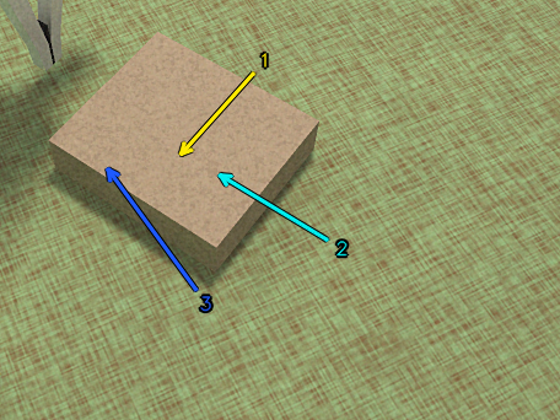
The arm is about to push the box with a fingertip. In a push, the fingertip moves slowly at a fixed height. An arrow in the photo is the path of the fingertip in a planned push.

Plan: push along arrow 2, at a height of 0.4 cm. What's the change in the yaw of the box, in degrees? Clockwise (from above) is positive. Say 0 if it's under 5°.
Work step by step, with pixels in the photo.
The push goes from [326, 239] to [220, 175].
In the photo, it goes mostly left.
The center of mass is at [184, 144]. Projected to the push's height, it's at [185, 153].
The push's line passes through the center of mass.
Pushing left, through the center of mass, slides it with almost no turn.
Answer: 0
